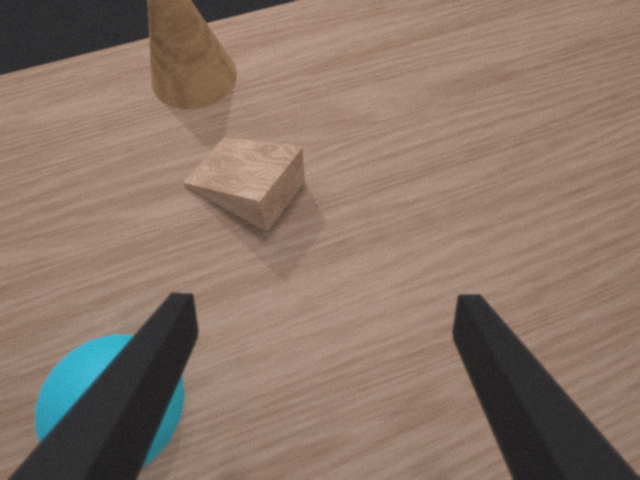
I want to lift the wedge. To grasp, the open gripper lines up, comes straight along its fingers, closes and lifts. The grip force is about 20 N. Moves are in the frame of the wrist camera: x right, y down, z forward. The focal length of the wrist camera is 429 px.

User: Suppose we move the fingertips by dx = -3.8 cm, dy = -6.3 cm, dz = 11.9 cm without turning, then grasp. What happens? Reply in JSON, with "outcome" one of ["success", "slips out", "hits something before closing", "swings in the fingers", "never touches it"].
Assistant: {"outcome": "slips out"}

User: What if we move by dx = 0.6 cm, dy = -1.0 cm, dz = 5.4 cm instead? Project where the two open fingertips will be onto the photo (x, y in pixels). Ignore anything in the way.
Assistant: [249, 266] and [428, 266]

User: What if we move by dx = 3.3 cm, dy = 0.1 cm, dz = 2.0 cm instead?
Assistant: [314, 304] and [536, 305]

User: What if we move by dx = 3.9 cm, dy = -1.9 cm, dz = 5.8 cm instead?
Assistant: [330, 243] and [505, 243]

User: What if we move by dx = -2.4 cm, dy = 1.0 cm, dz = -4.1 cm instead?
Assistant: [2, 401] and [392, 404]

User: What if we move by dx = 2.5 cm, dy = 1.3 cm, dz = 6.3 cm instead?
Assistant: [296, 318] and [467, 319]

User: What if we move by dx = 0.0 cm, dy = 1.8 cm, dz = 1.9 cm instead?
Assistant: [213, 358] and [436, 359]

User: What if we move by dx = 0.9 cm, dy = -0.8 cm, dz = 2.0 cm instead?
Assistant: [239, 279] and [461, 280]
